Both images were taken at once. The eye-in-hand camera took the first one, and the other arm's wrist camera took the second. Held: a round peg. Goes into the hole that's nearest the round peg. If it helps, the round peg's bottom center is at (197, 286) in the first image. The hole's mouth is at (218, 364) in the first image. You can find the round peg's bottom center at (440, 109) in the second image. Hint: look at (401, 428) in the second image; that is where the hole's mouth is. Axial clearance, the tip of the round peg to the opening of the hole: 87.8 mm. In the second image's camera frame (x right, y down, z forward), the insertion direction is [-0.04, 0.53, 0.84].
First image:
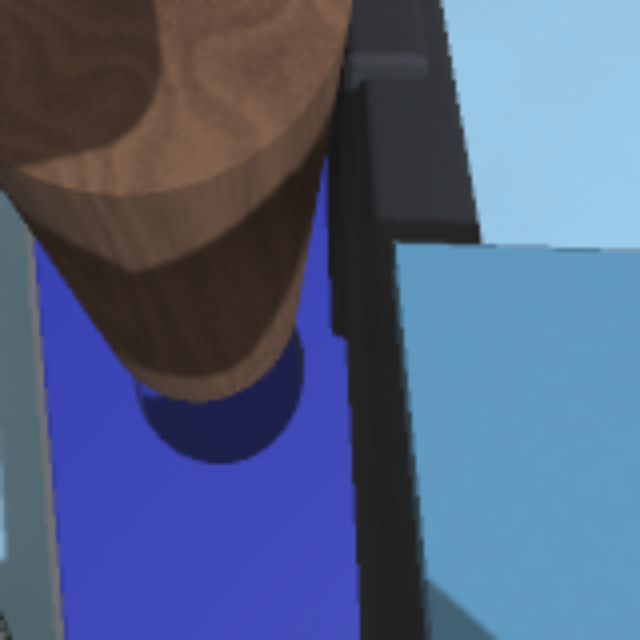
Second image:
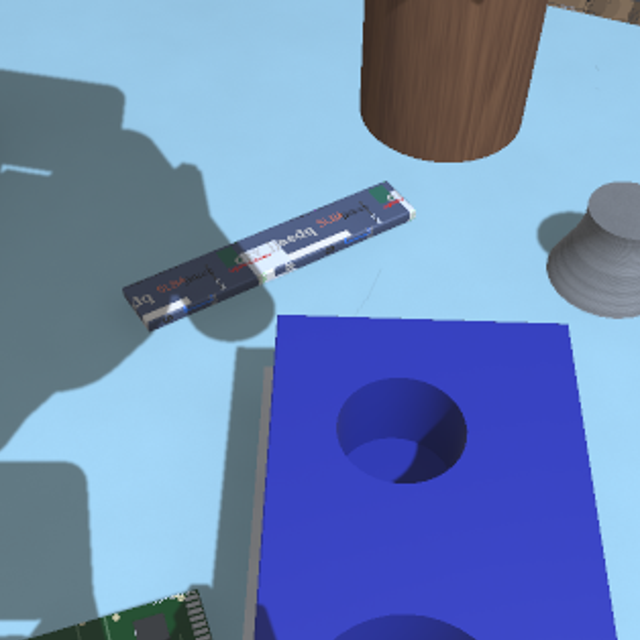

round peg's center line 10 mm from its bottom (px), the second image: (448, 51)
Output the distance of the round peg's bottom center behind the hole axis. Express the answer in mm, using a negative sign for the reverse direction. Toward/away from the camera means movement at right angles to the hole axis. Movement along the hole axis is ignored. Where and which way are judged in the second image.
-0.7
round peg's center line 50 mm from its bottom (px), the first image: (179, 198)
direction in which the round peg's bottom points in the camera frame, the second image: [-0.04, 0.53, 0.84]
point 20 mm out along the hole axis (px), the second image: (409, 376)
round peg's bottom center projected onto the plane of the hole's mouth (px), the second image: (398, 430)
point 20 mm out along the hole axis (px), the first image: (215, 350)
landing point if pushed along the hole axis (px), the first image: (214, 368)
